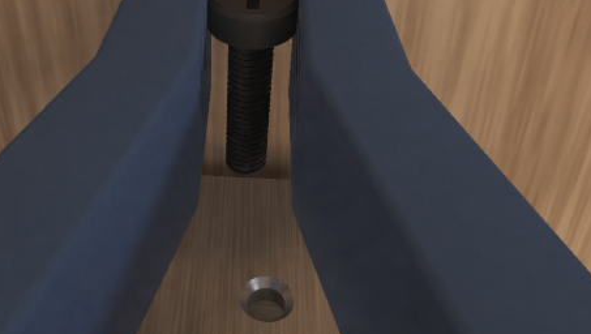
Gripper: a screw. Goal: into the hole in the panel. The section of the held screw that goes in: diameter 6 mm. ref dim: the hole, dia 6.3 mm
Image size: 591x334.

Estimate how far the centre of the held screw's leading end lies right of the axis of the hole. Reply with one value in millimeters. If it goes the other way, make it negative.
-4.3

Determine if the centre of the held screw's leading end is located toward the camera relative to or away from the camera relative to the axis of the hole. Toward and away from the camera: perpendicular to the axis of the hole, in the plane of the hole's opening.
away
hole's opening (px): [266, 298]
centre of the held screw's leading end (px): [245, 162]
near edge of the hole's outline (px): [266, 314]
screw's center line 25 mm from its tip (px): [252, 15]
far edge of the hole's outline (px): [267, 283]
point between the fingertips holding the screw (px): [251, 27]
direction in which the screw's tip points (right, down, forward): [0.01, 0.81, 0.58]
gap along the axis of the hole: 28.1 mm
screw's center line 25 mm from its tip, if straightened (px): [251, 15]
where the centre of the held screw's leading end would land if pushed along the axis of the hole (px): [240, 287]
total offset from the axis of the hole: 4.7 mm
